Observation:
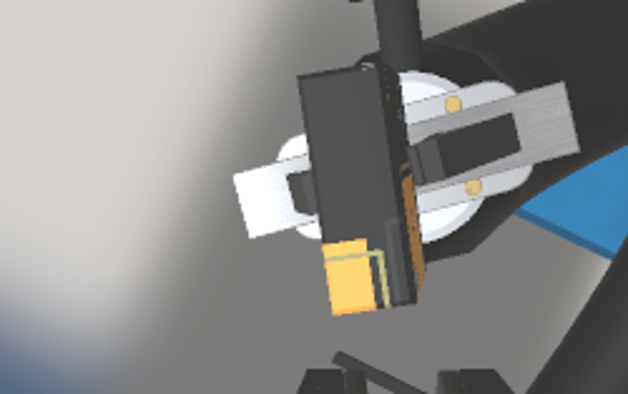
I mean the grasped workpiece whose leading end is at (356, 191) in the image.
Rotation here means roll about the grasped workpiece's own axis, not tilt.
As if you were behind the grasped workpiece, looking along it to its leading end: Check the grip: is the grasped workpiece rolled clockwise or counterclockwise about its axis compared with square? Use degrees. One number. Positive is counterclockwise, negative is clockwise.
6
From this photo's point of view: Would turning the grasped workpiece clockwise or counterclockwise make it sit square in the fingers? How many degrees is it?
6° counterclockwise
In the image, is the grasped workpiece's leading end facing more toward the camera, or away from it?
Toward
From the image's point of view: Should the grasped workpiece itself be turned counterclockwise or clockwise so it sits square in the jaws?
Counterclockwise
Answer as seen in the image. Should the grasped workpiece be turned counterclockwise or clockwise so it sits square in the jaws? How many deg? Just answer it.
6° counterclockwise
